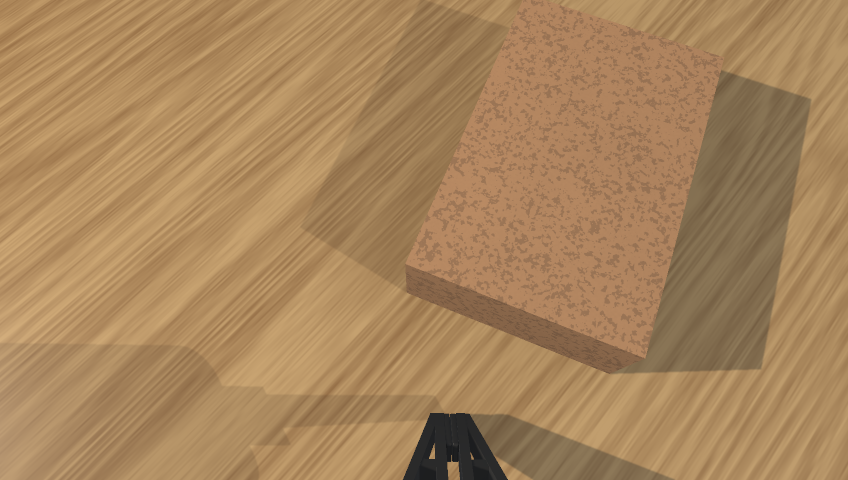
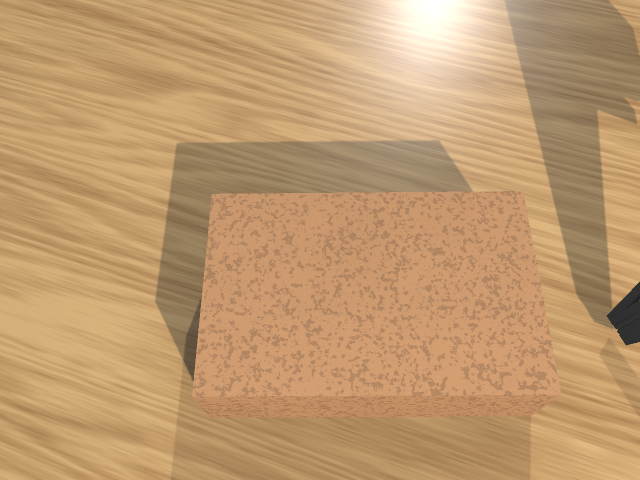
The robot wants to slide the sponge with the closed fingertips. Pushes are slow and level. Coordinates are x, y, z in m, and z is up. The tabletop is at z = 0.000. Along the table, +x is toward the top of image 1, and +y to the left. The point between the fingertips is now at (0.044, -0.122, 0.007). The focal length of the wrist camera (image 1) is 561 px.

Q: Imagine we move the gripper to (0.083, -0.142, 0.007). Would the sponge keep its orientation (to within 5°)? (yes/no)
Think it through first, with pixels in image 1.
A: The push goes from (449, 421) to (508, 295).
In image 1, it goes mostly up.
The center of mass is at (565, 175). Projected to the push's height, it's at (559, 186).
The push's line passes through the center of mass.
Pushing up, through the center of mass, slides it with almost no turn.
Answer: yes
